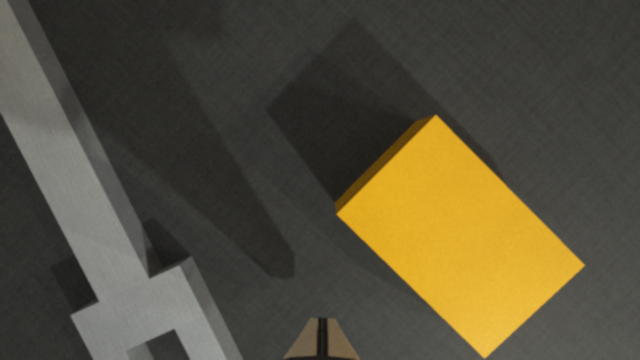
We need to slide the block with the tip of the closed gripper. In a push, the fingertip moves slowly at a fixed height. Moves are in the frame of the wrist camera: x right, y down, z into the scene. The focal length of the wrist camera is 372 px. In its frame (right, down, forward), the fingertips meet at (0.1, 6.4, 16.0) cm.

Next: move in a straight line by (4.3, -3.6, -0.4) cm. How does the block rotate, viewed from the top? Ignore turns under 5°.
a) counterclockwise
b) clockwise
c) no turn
c

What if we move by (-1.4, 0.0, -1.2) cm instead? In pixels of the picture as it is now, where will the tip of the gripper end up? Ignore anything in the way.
(288, 342)
